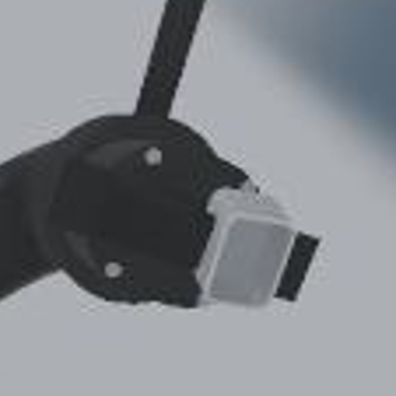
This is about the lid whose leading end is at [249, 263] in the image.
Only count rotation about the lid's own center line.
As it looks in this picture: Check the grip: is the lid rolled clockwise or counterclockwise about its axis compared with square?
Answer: counterclockwise

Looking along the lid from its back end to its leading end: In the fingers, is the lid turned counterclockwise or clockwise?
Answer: clockwise

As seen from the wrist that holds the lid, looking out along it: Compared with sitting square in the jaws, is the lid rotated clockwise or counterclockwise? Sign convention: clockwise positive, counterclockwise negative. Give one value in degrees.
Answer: 8

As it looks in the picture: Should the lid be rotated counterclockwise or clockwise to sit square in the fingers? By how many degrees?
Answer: clockwise, 8°
